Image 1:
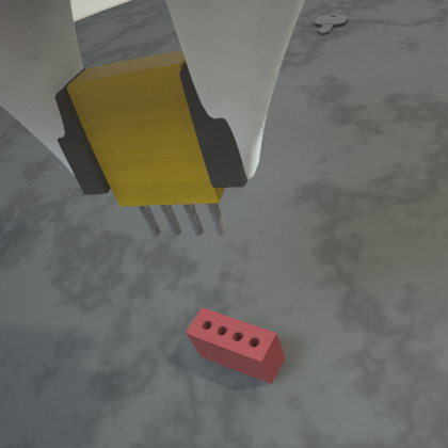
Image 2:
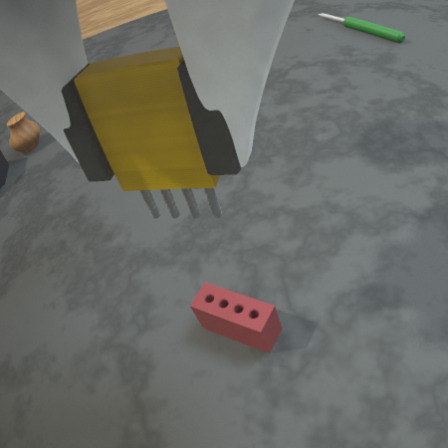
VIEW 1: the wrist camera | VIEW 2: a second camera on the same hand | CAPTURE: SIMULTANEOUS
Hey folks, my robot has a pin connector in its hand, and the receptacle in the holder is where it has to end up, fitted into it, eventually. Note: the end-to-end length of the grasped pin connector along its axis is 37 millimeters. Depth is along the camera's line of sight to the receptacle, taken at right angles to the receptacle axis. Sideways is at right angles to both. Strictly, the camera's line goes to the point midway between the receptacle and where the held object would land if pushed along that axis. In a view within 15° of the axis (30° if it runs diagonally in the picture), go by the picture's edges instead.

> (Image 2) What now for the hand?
Turn the pin connector 17° clockwise, as seen from its back end. Move the pin connector 1 mm right. Then slide it straight in.
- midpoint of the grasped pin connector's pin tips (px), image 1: (187, 232)
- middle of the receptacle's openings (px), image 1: (229, 333)
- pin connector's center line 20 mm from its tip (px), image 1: (156, 152)
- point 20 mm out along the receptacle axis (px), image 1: (207, 286)
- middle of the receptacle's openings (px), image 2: (230, 305)
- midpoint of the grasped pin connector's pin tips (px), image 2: (186, 215)
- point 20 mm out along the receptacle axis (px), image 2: (211, 262)
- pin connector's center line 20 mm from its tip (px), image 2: (156, 140)
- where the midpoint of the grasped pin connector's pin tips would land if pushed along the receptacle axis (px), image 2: (227, 307)
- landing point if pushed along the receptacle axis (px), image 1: (233, 331)
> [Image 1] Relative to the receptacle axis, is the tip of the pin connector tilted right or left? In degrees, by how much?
0°
